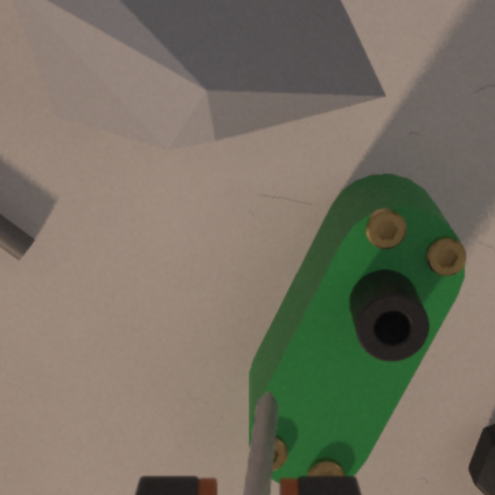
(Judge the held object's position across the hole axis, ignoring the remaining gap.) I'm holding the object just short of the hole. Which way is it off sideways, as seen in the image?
Left.

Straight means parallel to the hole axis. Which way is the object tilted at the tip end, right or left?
Right

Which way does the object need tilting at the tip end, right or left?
Left
